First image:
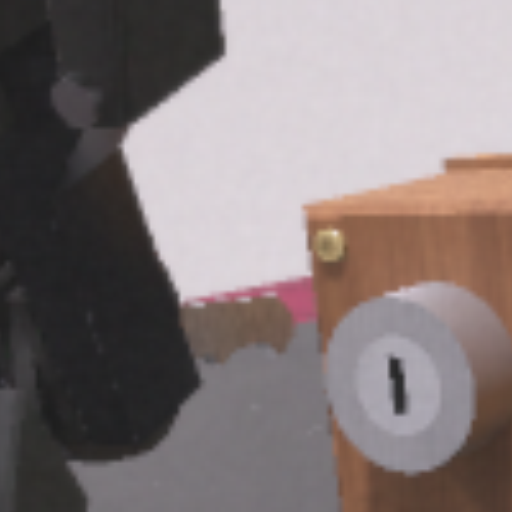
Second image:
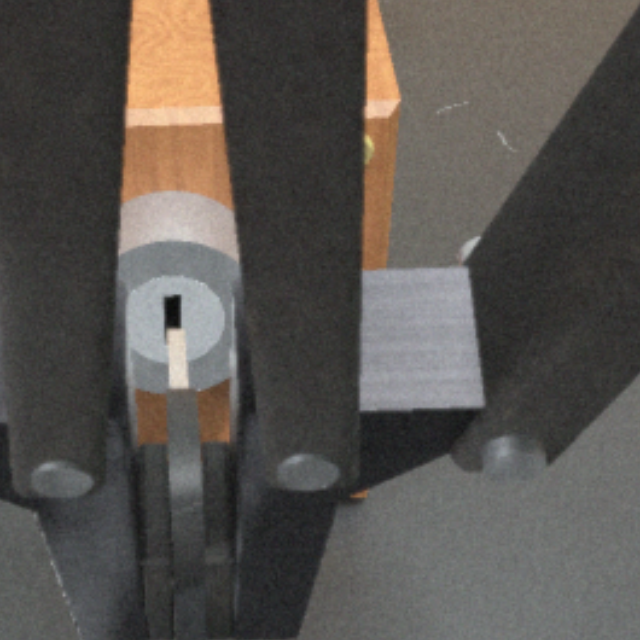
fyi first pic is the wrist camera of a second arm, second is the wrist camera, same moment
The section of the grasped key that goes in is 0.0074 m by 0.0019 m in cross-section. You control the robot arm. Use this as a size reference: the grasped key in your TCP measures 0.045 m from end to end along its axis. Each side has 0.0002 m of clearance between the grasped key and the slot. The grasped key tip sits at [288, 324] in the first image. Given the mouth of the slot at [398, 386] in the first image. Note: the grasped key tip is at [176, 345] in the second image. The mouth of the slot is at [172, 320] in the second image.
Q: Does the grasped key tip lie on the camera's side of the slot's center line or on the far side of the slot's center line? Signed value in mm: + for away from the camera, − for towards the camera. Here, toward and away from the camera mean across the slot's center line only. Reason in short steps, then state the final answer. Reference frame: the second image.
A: The second image: tip at [176, 345], slot at [172, 320]
The first image: tip at [288, 324], slot at [398, 386]
Let g be the gap along the axis, d the offset away from the second image's camera, and s the offset to the right in the second image
s ≈ 0.4 mm
In the second image it looks 2.8 mm out along the axis: 0.58 g + 0.82 d = 2.8
In the first image it looks -11.6 mm across the axis (down is positive): 0.95 d + 0.32 s = -11.6
Solving: g = 22.3 mm, d = -12.3 mm
Answer: -12.3
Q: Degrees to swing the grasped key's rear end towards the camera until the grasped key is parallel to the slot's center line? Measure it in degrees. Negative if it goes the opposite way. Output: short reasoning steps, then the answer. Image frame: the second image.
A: Tip at [176, 345]
30 mm back along its center line: [184, 501]
If it were straight, that would be at [181, 526]
The difference has a component of 23.6 px towards the camera
At about 7.51 px/mm, that's 23.6 / 7.51 = 3.1 mm
Its rear end leans asin(3.1 / 30) = 6° that way, so its tip points away from the camera
Answer: -6
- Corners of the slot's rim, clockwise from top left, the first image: [387, 356], [401, 357], [408, 415], [394, 414]
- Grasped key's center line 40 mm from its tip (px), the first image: [57, 355]
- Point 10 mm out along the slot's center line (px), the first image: [355, 402]
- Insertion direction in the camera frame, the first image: [0.46, -0.31, 0.83]
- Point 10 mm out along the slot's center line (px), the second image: [173, 367]
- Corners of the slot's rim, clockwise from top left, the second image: [163, 295], [180, 294], [182, 345], [165, 345]
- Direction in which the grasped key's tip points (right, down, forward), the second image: [-0.02, -0.65, 0.76]
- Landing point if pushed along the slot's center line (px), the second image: [173, 236]
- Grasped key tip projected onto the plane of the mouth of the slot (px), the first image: [390, 293]
